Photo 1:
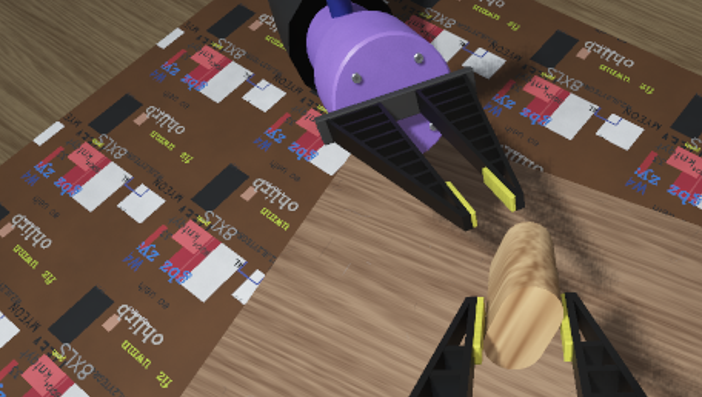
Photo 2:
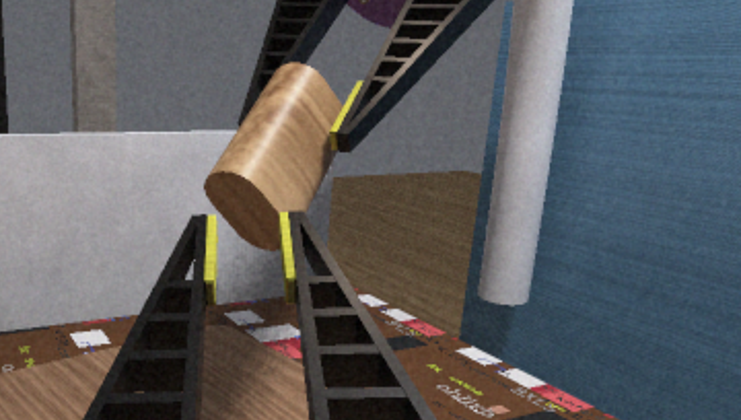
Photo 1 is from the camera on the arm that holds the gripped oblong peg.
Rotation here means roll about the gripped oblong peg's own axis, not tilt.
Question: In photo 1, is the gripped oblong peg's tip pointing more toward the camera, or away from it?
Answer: Away
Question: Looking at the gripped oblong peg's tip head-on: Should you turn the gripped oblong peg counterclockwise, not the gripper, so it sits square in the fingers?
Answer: No
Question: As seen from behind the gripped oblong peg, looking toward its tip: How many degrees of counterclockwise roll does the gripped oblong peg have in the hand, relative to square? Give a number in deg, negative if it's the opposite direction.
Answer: -28
